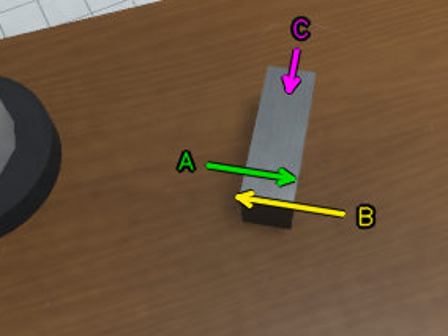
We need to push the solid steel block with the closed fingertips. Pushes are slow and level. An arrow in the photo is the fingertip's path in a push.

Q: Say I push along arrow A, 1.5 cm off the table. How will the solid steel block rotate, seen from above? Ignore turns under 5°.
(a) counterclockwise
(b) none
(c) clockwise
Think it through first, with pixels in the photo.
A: The push goes from (208, 165) to (292, 178).
In the photo, it goes mostly right.
The center of mass is at (279, 146).
The push's line passes below the center of mass.
Pushing right, below the center of mass, turns it counterclockwise.
Answer: a
